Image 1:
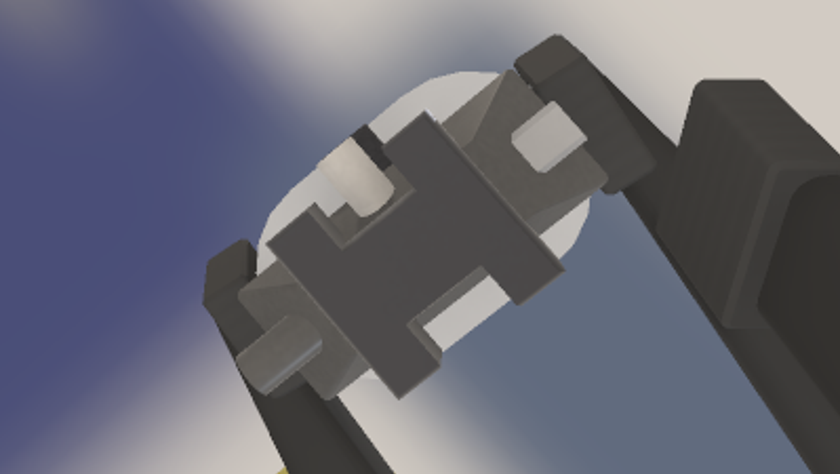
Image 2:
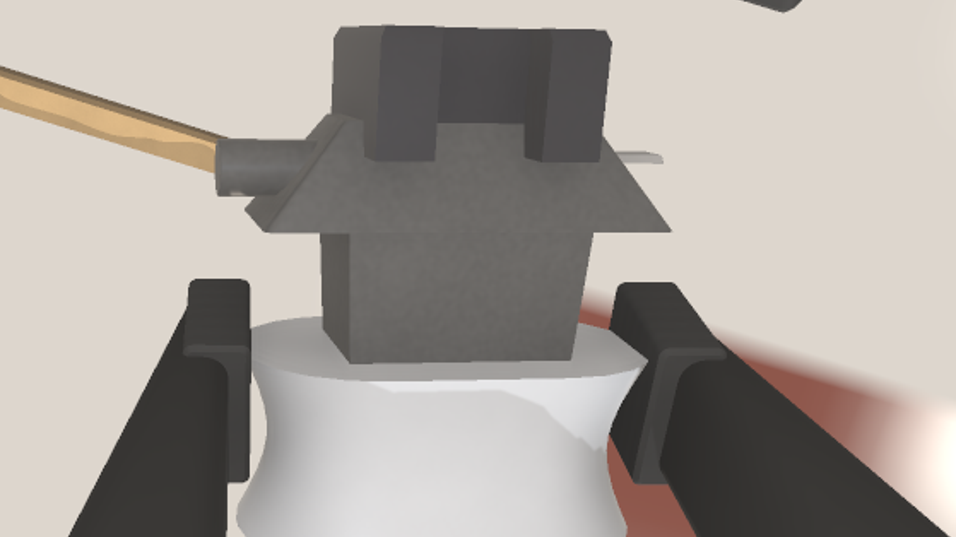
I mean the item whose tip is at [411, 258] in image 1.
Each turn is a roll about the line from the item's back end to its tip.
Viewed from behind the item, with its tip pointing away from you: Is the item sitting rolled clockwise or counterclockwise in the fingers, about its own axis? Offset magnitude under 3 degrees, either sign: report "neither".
clockwise
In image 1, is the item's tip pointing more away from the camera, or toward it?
toward
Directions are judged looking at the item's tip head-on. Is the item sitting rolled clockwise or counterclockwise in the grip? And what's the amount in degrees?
counterclockwise, 7 degrees
